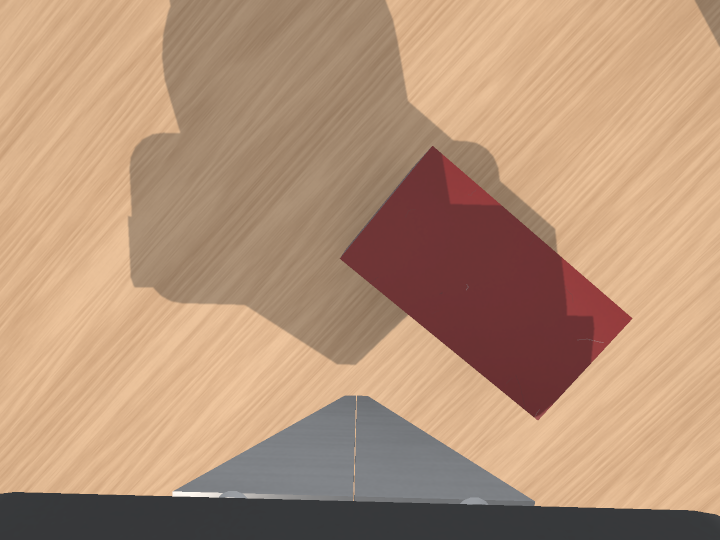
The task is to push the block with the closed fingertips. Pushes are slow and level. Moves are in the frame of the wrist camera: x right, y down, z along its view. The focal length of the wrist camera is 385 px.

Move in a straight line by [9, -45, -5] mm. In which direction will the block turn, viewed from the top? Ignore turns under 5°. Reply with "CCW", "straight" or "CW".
CW

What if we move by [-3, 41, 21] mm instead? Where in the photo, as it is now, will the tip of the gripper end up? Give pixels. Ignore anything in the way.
[346, 521]

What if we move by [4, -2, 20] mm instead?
[368, 389]
